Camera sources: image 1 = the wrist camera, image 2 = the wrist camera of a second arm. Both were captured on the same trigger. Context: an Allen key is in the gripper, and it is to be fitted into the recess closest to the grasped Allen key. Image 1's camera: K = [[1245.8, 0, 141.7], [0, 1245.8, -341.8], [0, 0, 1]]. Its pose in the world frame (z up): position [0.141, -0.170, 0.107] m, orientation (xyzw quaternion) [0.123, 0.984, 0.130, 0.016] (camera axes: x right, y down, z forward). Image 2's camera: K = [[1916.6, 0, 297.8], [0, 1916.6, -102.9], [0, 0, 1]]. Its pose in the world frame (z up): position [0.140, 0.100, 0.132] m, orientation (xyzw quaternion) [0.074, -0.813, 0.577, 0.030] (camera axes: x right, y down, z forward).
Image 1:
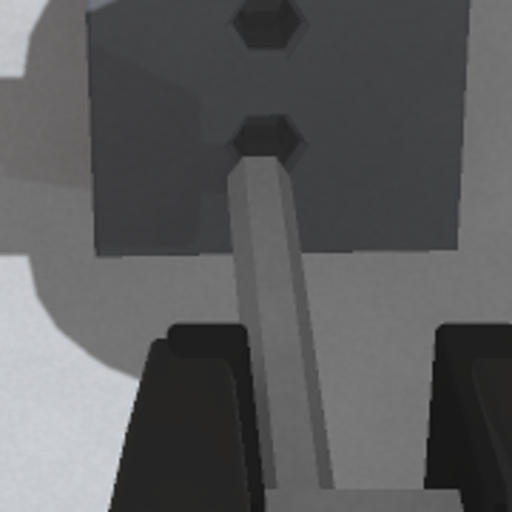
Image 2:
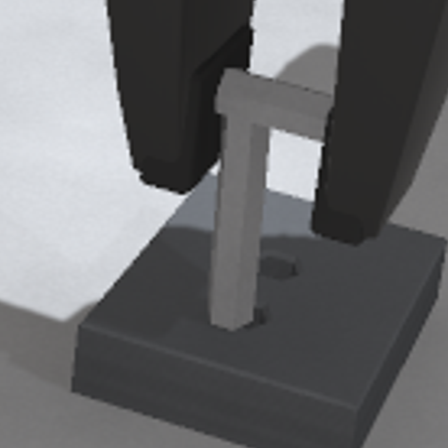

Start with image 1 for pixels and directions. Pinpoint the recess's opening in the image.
(266, 146)
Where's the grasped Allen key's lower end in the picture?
(258, 174)
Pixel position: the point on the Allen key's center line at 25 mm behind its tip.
(289, 445)
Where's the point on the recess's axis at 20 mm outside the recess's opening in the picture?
(292, 316)
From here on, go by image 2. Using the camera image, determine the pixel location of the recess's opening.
(242, 311)
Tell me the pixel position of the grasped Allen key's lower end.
(229, 316)
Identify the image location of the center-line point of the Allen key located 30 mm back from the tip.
(248, 105)
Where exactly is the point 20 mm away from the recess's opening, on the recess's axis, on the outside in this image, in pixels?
(264, 161)
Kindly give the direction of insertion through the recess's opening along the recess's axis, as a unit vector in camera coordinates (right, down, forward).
[-0.13, 0.93, 0.33]
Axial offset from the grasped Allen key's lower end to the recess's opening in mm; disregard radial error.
0.5 mm
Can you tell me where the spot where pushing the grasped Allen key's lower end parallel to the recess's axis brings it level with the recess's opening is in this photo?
(229, 320)
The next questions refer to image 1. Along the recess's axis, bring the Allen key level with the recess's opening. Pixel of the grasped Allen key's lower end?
(257, 170)
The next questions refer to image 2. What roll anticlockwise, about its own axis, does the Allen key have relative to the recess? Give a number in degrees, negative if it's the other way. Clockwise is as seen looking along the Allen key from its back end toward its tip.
-1
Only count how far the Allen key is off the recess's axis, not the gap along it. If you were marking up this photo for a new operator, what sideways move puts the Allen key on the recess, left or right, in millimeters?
Right, 1.5 mm
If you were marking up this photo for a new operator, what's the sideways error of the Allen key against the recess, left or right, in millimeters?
Left, 1.5 mm
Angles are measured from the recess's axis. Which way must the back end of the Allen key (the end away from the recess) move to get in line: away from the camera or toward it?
Away from the camera
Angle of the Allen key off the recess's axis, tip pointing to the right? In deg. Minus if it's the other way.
2
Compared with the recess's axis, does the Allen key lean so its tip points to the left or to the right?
right
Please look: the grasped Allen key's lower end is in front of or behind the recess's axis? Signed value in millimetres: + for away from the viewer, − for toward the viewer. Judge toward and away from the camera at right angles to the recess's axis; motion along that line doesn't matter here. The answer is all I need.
-2.3
